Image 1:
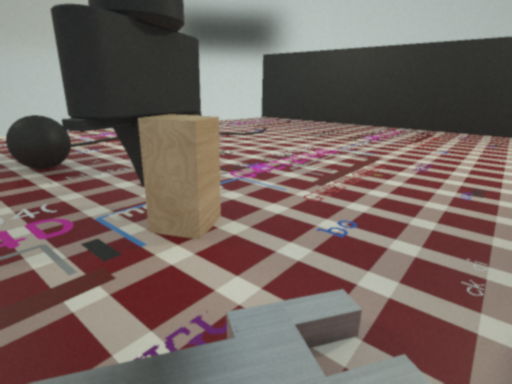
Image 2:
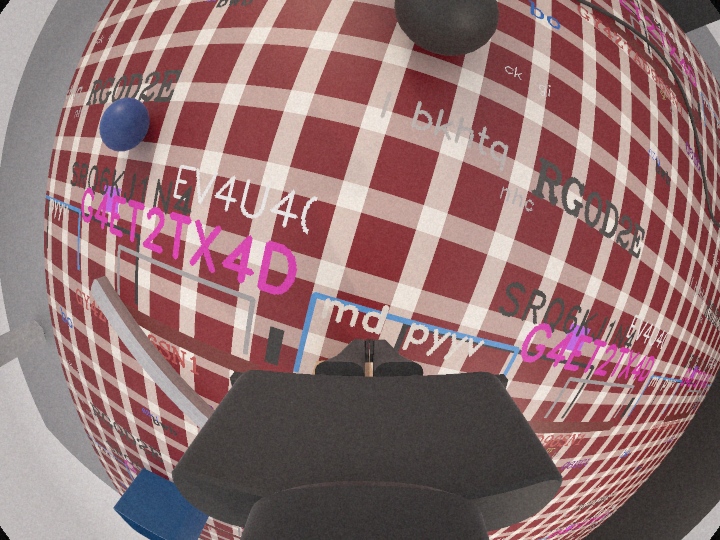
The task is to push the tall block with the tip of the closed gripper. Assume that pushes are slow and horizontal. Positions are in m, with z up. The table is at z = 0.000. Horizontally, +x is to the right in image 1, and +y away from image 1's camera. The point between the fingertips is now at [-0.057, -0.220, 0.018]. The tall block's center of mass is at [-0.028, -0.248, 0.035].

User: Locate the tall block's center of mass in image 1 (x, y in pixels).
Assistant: [184, 173]

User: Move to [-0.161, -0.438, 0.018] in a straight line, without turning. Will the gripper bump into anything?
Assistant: No.
